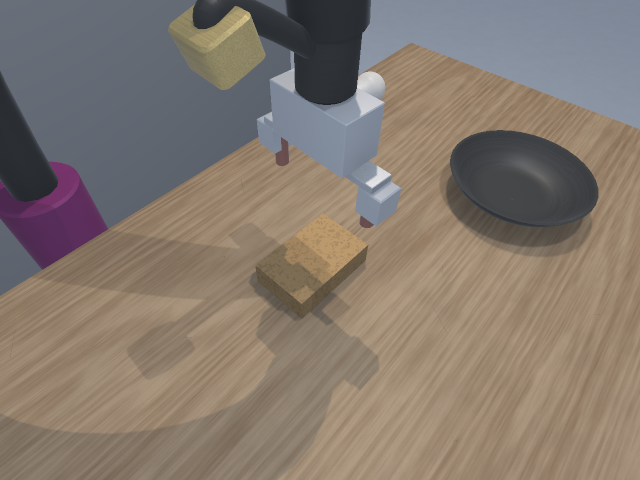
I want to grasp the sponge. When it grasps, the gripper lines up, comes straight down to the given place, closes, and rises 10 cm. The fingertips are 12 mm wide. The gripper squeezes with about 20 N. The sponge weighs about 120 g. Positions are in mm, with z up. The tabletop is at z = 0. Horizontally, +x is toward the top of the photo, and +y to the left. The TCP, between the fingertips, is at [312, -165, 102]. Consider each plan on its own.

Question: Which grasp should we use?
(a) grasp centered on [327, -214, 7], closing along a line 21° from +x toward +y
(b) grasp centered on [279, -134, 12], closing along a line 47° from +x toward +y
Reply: (b)

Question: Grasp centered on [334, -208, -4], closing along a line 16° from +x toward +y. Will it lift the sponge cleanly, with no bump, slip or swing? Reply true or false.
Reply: false

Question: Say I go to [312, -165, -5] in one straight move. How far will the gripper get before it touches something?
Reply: About 103 mm

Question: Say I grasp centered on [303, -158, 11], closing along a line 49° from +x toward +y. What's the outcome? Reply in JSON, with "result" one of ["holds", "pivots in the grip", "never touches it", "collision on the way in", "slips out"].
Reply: {"result": "holds"}

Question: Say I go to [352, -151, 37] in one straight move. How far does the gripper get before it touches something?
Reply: All the way

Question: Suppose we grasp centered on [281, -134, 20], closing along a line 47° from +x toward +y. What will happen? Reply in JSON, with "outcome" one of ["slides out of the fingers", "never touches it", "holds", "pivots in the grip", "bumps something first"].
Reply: {"outcome": "holds"}

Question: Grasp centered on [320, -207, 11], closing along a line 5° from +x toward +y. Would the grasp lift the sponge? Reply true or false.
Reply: false

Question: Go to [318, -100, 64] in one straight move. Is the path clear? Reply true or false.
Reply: true

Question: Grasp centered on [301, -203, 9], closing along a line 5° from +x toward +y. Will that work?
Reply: No.

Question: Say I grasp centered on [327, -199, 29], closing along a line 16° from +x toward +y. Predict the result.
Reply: The fingers miss it, and close on air.

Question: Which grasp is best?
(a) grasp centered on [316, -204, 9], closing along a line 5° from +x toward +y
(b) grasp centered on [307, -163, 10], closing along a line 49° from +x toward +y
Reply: (b)

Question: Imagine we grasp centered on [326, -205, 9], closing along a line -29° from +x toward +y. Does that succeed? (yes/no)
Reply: no

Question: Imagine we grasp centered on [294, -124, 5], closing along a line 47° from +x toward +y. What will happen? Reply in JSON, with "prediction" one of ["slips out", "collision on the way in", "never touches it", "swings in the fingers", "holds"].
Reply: {"prediction": "collision on the way in"}
